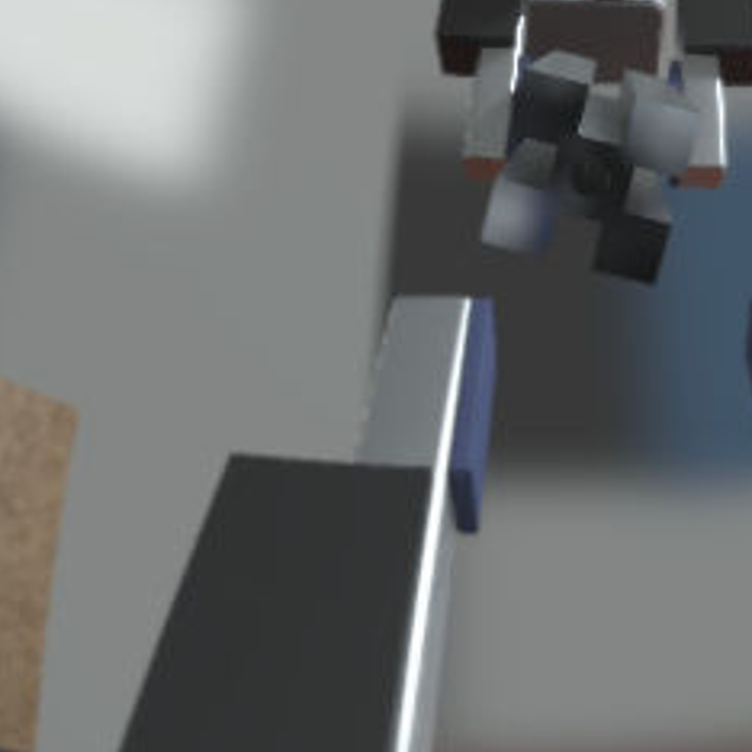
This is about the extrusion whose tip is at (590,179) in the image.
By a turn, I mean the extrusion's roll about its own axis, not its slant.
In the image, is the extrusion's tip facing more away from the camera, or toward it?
Toward
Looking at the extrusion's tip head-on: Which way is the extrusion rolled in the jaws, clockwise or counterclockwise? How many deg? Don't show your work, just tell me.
13 degrees clockwise
